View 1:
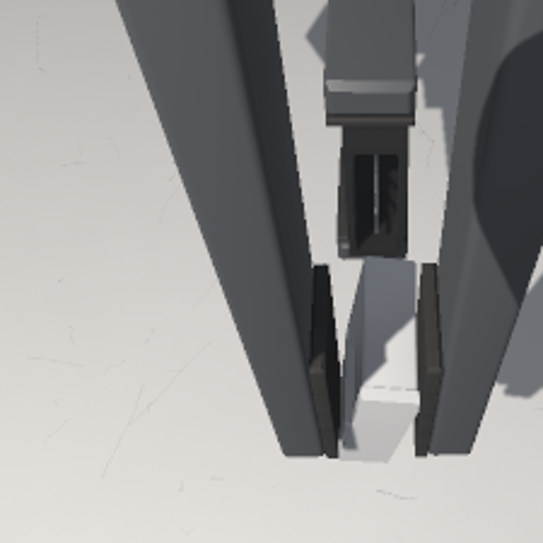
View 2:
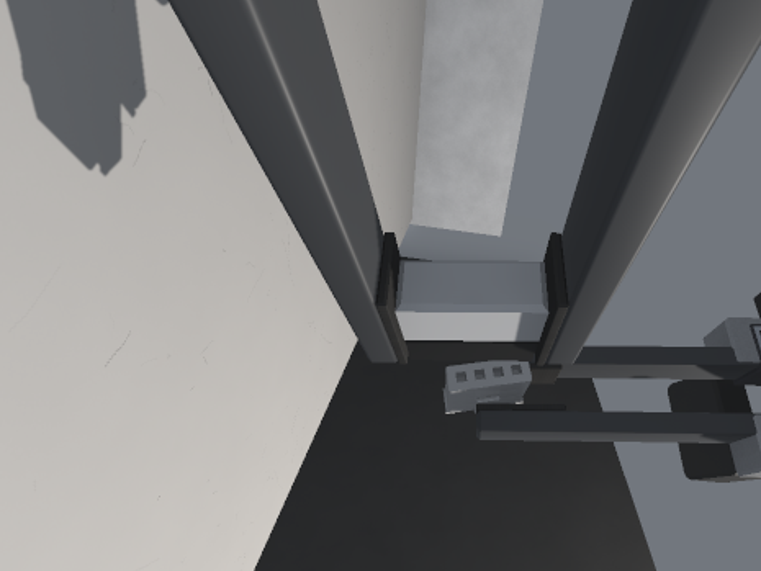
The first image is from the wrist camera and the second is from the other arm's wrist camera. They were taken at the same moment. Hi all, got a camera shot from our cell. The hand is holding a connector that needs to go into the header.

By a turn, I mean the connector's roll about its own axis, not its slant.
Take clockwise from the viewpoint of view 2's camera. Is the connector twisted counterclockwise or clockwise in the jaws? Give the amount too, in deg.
10° counterclockwise

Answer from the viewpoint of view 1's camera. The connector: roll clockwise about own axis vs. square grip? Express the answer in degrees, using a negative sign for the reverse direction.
10

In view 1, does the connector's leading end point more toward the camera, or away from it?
Away
